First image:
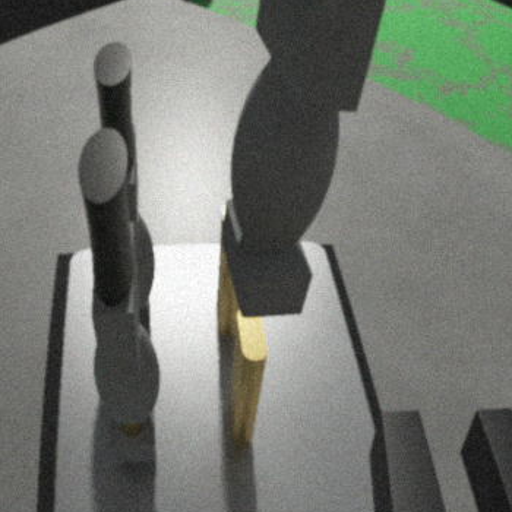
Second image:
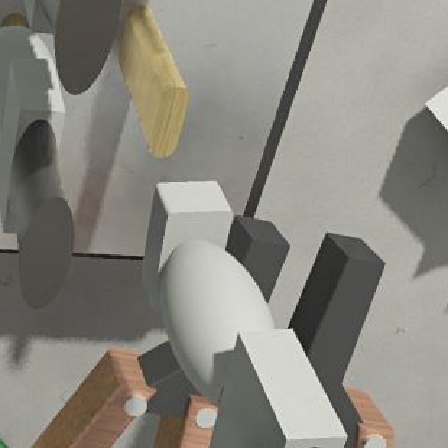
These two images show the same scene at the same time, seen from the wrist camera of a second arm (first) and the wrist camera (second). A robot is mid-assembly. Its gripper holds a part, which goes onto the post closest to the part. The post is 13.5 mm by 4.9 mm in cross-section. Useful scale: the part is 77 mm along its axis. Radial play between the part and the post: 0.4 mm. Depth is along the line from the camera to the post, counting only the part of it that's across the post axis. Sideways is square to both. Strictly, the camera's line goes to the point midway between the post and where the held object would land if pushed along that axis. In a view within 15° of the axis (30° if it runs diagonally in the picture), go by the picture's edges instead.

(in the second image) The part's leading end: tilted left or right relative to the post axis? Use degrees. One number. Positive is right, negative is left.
-2
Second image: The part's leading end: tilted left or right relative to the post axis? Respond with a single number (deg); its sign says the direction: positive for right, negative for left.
-2
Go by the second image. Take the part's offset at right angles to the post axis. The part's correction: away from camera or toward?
Toward the camera.
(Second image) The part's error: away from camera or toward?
Away from the camera.
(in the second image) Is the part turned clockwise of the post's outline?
No.
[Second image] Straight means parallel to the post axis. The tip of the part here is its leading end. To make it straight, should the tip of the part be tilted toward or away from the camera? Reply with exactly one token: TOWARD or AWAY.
AWAY
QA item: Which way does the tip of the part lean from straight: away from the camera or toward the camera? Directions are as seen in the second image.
The tip leans 2° toward the camera.
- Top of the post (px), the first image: (252, 332)
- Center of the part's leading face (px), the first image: (259, 274)
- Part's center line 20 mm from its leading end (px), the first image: (279, 175)
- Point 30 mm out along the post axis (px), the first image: (267, 216)
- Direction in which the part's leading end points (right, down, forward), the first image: [-0.11, 0.60, 0.79]
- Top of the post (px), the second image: (168, 122)
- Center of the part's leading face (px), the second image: (177, 230)
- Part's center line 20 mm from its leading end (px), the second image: (211, 309)
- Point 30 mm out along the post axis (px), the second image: (207, 218)
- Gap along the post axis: 23.4 mm
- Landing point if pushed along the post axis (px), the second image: (151, 156)
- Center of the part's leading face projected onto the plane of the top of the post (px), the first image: (248, 360)
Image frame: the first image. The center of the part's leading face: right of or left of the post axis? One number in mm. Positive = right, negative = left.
-0.1
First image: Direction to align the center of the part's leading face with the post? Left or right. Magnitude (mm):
0.1 mm right
